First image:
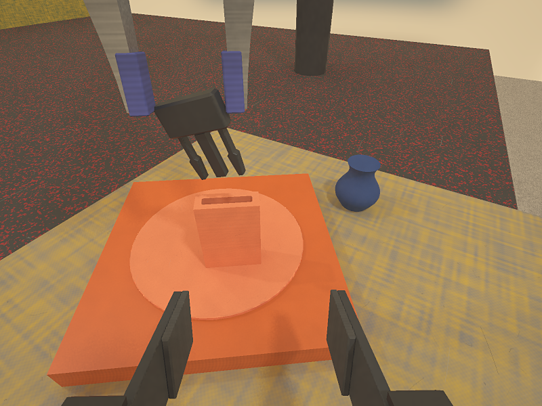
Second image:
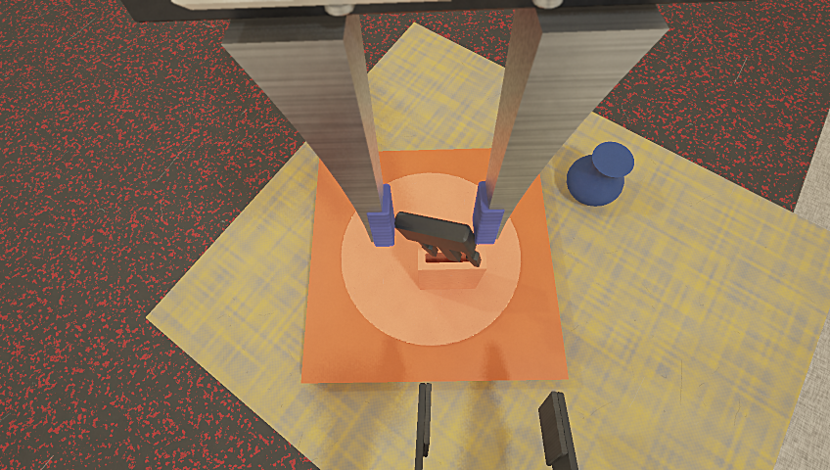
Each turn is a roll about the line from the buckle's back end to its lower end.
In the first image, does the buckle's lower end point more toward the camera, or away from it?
Away

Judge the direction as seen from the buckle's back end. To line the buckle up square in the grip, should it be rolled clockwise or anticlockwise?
Anticlockwise
